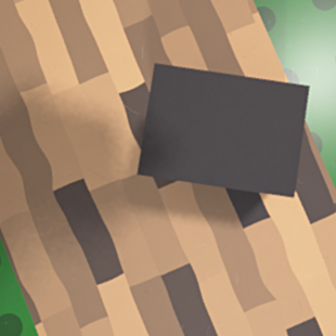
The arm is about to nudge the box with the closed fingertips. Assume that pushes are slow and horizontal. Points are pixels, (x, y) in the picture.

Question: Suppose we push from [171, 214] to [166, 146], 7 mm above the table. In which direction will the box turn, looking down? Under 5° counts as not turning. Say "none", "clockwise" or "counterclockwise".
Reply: clockwise
